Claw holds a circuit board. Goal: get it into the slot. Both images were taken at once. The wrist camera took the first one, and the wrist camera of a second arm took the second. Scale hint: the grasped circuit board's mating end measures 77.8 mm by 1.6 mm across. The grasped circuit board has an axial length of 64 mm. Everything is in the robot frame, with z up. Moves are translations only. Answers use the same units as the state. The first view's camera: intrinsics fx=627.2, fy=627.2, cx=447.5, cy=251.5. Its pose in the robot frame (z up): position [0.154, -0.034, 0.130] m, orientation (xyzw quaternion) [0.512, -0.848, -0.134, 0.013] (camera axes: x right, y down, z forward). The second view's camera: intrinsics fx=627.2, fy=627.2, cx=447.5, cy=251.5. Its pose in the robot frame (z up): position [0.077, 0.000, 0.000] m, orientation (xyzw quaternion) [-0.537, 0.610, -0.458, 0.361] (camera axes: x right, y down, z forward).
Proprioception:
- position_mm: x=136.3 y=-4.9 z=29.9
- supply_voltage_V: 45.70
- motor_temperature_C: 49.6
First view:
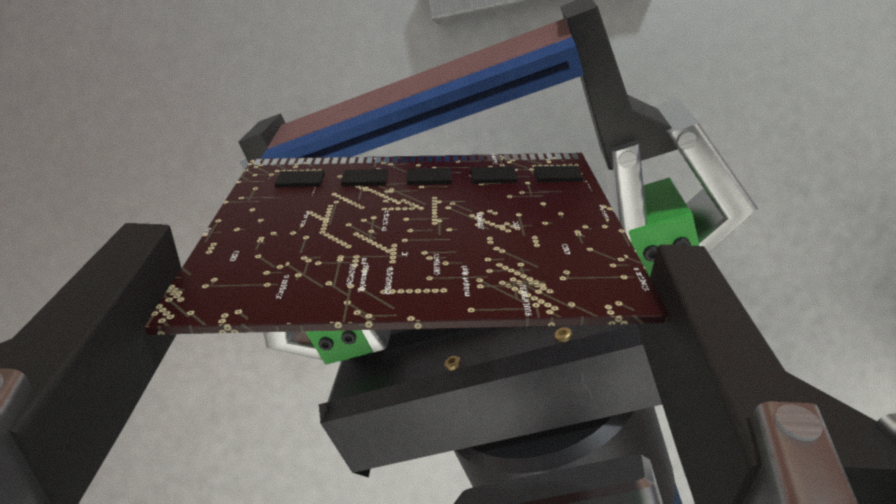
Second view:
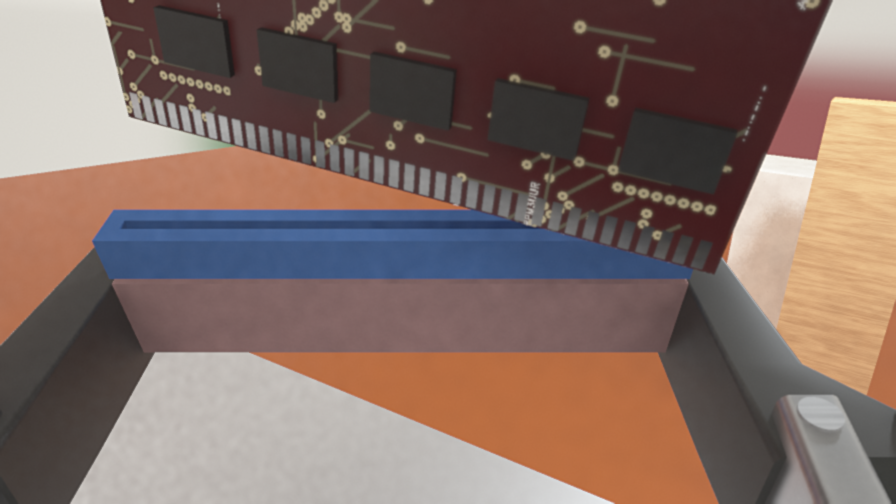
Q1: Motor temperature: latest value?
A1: 49.6 C

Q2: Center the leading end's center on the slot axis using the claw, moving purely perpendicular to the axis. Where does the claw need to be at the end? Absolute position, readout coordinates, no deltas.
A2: x=141.2 y=-5.9 z=31.9
